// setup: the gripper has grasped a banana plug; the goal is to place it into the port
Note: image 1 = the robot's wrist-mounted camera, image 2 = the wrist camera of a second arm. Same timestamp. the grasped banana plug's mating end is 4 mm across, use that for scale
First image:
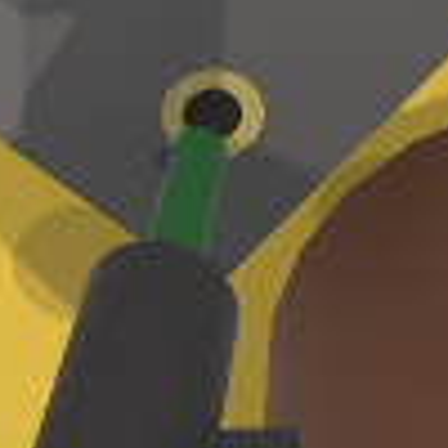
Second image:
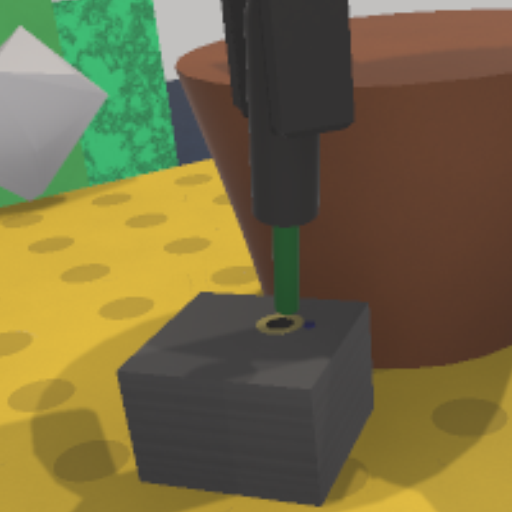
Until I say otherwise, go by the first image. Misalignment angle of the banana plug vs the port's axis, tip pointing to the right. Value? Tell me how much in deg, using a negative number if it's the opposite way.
12.2
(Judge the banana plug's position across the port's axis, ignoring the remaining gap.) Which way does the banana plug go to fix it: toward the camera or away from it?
Toward the camera, 0.9 mm.
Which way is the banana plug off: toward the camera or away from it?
Away from the camera, 0.9 mm.
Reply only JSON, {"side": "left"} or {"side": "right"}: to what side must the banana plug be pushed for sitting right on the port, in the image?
{"side": "right"}
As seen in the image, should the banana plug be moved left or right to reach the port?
Right
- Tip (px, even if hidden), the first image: (200, 145)
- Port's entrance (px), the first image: (212, 114)
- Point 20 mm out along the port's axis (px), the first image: (238, 288)
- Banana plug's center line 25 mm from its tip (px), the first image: (141, 387)
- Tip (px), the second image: (286, 310)
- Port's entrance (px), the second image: (279, 323)
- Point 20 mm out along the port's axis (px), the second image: (267, 203)
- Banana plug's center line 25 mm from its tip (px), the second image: (285, 166)
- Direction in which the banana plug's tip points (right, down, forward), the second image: [-0.01, 0.75, 0.66]
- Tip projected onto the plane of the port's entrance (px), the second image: (288, 324)
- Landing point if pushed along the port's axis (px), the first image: (198, 127)
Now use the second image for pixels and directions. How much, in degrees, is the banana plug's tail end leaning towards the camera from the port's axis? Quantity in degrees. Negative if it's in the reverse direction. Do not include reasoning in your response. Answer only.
11.5
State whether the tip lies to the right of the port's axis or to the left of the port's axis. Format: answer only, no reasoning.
Right
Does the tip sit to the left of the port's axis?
No
